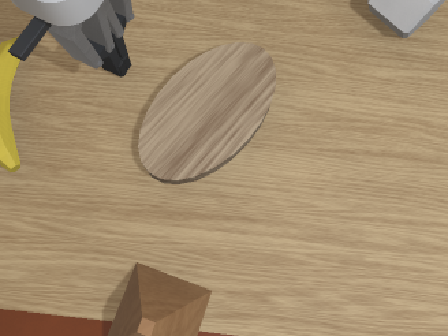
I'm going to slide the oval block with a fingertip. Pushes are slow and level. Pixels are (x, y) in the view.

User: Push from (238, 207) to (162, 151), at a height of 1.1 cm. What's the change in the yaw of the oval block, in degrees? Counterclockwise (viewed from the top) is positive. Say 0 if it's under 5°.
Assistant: -30
